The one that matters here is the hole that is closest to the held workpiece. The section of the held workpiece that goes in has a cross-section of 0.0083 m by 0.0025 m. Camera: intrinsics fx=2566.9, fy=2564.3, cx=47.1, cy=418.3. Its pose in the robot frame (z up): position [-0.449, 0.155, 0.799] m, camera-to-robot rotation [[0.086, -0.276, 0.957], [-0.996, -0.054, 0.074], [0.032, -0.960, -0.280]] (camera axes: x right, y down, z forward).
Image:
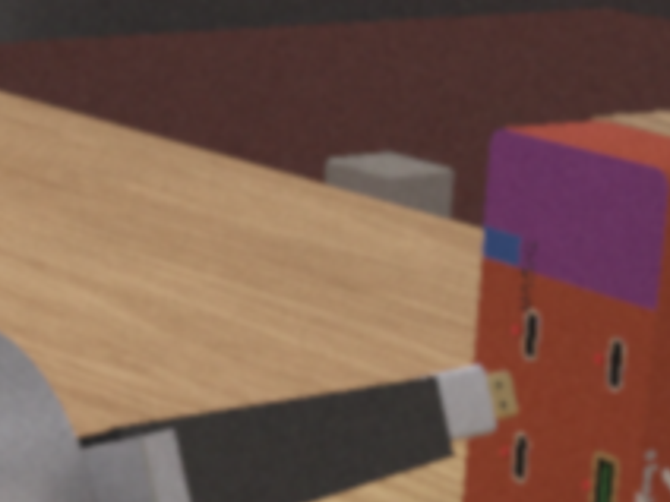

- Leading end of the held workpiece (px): [510, 393]
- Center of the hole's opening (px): [615, 364]
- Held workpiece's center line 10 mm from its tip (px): [468, 402]
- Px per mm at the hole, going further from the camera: 3.7
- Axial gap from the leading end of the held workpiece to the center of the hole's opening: 25.0 mm
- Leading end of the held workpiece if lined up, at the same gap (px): [511, 379]
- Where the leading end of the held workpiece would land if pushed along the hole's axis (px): [615, 378]
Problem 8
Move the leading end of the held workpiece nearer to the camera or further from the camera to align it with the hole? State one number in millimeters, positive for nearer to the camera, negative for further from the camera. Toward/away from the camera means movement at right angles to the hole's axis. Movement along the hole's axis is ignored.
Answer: 0.8
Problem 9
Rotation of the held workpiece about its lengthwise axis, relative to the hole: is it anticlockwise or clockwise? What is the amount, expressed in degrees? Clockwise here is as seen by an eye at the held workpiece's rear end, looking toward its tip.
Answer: Anticlockwise, 22°
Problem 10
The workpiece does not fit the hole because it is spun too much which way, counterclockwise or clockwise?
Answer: counterclockwise
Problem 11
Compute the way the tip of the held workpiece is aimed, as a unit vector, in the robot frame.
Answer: [0.63, -0.78, 0.03]
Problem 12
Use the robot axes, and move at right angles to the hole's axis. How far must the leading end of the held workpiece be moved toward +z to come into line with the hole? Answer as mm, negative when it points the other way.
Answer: 2.6
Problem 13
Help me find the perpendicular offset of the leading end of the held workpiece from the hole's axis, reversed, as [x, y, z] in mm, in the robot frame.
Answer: [0.1, 0.1, 2.6]
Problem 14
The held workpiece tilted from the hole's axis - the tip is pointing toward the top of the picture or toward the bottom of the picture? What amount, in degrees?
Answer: Up, 3°
